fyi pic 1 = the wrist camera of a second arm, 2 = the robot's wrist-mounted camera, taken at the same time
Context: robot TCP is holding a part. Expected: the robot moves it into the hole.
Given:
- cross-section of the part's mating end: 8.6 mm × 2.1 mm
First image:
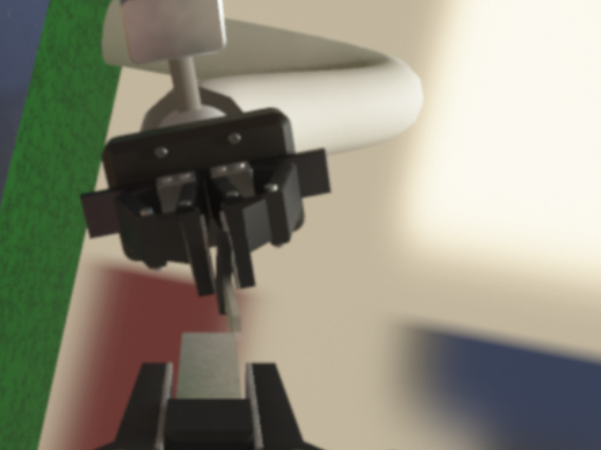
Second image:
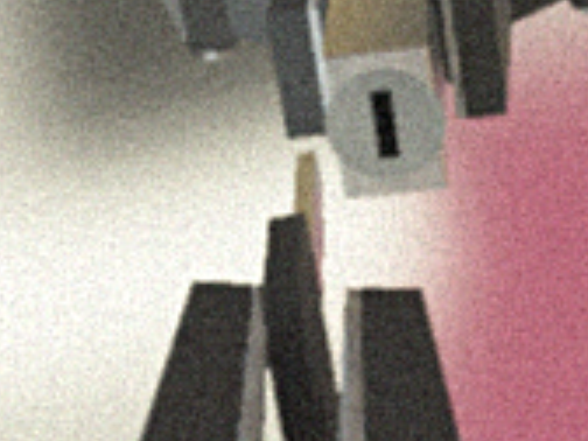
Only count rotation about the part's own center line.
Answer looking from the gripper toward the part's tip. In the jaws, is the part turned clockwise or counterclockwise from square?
counterclockwise
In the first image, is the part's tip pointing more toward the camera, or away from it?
toward
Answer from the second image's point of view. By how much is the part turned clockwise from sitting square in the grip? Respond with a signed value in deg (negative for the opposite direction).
-11.4
